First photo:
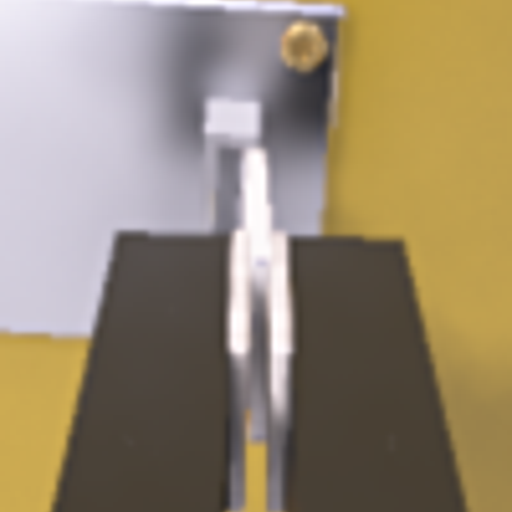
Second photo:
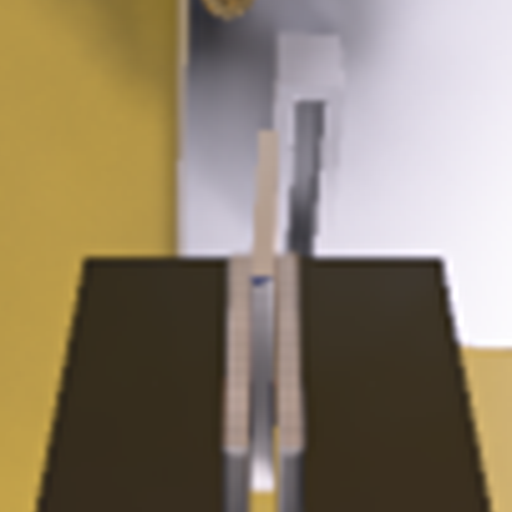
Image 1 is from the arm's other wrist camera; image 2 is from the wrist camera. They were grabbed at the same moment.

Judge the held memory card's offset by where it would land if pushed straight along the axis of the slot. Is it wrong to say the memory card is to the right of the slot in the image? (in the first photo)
No
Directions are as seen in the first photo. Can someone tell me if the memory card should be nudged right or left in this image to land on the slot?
It should be nudged left.
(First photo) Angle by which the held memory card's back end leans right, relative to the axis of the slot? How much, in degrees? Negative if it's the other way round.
1.4
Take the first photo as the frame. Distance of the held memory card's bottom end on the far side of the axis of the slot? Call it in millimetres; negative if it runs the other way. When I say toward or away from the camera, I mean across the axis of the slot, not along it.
-2
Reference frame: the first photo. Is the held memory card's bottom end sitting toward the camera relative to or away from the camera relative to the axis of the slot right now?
Toward
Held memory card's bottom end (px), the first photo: [253, 231]
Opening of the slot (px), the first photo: [224, 234]
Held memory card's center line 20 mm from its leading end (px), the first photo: [256, 304]
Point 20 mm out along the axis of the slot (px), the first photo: [221, 299]
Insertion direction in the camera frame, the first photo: [0.00, -0.38, 0.92]
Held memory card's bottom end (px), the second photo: [269, 228]
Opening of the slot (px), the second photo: [303, 204]
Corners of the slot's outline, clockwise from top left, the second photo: [295, 101], [325, 102], [311, 297], [283, 296]
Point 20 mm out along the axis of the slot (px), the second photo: [308, 301]
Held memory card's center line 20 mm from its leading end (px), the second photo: [264, 322]
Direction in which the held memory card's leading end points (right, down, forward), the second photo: [0.02, -0.56, 0.83]
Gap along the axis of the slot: 3 mm
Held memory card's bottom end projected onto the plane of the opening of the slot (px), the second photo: [269, 216]
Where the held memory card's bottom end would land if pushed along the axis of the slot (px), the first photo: [253, 223]
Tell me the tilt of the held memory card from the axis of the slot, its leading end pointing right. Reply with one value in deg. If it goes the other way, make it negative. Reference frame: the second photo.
1.3
